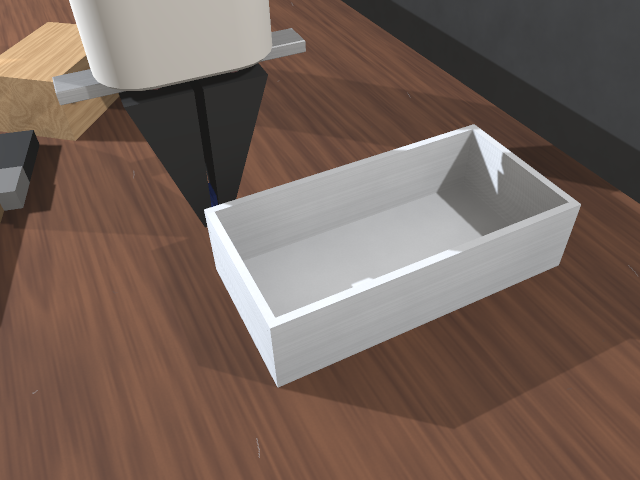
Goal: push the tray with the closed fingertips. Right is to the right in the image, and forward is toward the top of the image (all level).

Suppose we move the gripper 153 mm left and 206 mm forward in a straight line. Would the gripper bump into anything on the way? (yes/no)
yes
